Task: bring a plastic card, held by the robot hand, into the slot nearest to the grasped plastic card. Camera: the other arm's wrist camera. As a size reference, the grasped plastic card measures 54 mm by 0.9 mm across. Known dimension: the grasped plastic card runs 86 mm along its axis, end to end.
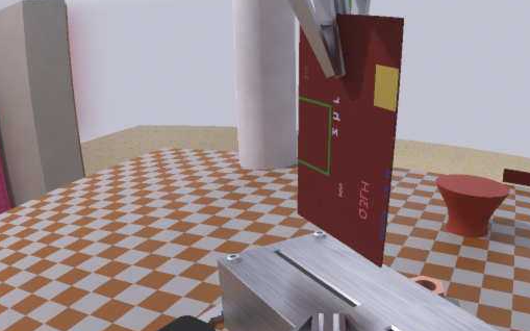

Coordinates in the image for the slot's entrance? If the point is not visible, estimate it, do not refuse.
(312, 275)
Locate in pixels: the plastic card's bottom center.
(335, 238)
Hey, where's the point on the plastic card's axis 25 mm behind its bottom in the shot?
(338, 179)
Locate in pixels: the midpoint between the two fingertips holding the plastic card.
(343, 76)
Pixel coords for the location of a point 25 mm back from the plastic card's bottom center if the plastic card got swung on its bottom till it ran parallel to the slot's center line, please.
(336, 177)
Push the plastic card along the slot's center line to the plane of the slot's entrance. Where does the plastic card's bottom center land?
(334, 268)
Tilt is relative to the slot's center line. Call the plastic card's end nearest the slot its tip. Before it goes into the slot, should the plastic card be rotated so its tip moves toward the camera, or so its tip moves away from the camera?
It should be rotated so its tip moves toward the camera.
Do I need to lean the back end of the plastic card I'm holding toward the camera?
No.
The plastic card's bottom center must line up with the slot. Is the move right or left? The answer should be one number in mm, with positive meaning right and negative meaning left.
-9
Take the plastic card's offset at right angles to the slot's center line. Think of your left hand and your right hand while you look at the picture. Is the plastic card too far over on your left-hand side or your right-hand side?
It's too far over on the right-hand side.
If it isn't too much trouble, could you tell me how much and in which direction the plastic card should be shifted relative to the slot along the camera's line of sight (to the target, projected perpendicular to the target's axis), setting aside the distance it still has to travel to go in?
6 mm toward the camera
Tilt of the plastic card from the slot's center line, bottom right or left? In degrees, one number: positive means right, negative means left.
-1
